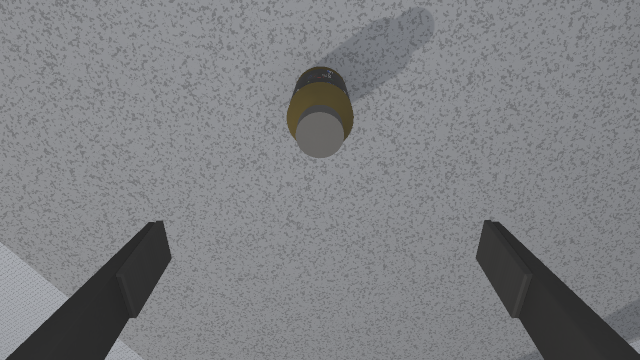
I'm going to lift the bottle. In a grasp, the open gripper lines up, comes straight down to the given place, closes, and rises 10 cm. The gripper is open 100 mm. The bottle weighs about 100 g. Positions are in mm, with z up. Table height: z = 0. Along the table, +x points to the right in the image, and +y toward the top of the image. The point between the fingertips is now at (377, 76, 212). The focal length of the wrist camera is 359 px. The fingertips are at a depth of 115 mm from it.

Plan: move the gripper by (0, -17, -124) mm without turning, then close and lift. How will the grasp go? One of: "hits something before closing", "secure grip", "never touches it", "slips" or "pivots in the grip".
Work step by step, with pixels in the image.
Open fingertips: (246, 149) and (399, 149)
Their height above the table: 88 mm
Way in: clear.
The fingers overlap it by 22 mm from their tips.
They meet a corner or a slope.
That's too steep for friction to hold.
Answer: slips

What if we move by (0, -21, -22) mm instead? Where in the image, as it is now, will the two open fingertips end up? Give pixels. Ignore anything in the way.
(199, 249) and (447, 248)

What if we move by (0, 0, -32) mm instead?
(197, 192) and (446, 191)

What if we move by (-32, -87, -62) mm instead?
(181, 299) and (353, 299)

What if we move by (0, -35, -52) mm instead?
(221, 235) and (424, 235)
